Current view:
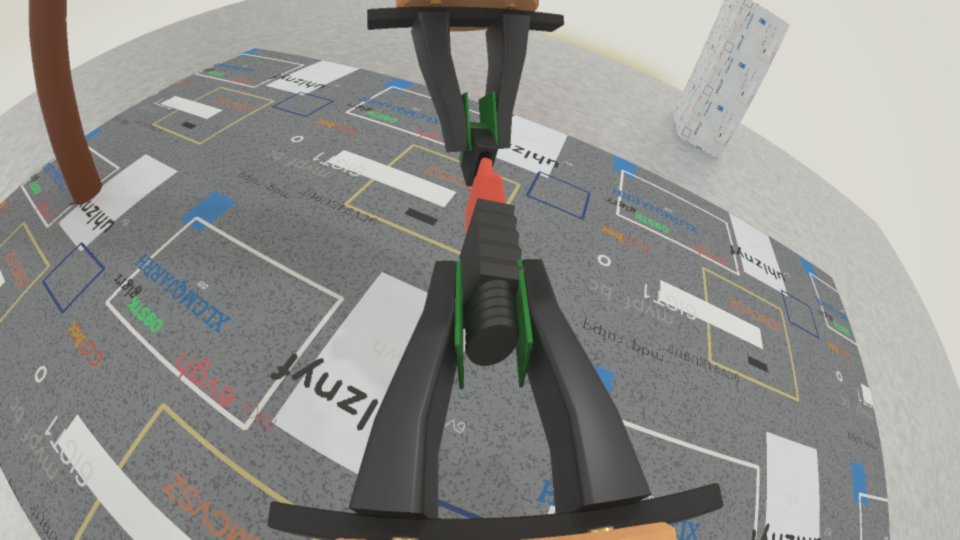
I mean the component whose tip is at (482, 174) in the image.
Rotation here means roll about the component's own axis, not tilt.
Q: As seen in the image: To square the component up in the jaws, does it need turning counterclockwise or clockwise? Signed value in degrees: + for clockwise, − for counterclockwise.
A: -14.3
